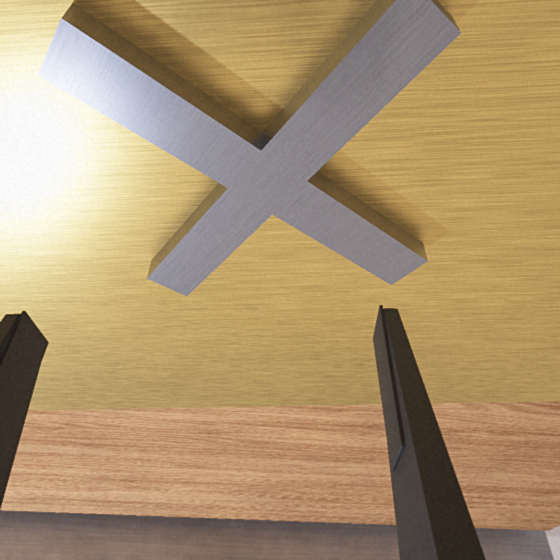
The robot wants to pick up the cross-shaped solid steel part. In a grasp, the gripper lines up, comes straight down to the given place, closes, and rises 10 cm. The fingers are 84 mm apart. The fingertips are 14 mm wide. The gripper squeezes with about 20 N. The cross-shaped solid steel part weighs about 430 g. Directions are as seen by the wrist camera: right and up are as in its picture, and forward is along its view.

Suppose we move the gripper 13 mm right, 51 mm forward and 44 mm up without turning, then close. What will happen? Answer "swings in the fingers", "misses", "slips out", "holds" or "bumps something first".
holds
